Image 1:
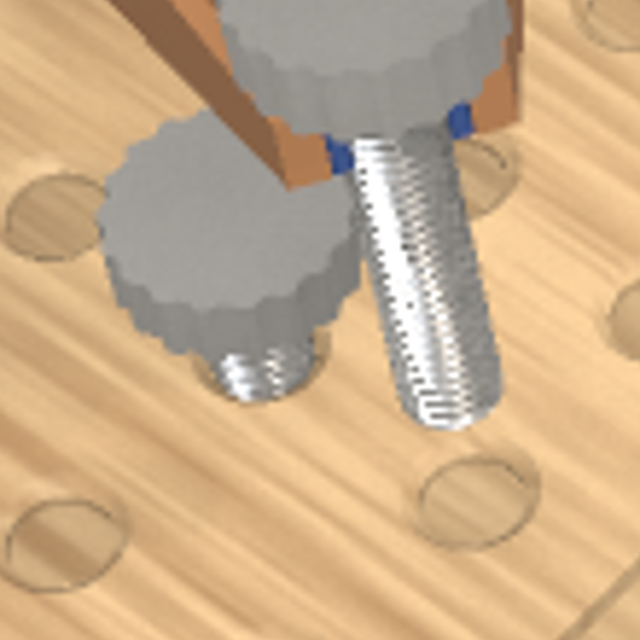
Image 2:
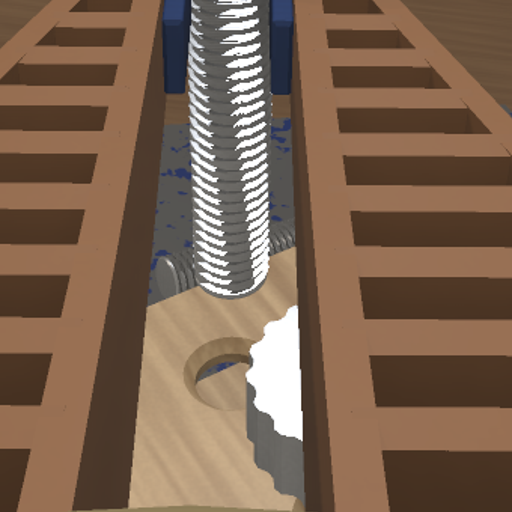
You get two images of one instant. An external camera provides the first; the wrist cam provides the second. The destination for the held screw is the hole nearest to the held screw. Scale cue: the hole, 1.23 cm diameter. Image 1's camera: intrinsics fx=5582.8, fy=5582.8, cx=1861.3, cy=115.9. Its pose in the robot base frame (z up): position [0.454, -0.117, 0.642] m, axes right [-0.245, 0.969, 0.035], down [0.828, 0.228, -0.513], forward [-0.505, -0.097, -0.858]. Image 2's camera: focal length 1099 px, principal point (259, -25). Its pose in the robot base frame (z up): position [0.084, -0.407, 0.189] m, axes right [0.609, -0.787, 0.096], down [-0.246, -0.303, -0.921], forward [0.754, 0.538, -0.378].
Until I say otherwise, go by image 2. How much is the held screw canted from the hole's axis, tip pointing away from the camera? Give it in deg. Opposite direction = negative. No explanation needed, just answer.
+5
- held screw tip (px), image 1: (451, 391)
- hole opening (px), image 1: (471, 491)
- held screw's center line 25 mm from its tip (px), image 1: (419, 251)
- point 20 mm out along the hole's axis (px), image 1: (452, 396)
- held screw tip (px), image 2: (230, 273)
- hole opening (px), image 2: (231, 372)
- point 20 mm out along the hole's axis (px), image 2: (230, 277)
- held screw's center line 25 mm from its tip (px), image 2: (230, 149)
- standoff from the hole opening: 21.0 mm
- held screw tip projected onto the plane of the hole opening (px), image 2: (232, 372)
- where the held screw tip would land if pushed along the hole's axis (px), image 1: (470, 490)
